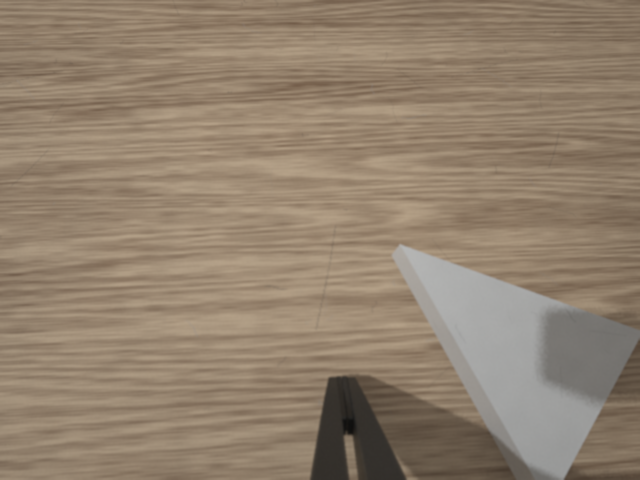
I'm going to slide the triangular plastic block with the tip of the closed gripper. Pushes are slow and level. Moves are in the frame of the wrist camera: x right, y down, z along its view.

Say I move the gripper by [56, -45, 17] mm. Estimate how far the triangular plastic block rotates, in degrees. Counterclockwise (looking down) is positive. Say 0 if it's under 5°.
-33
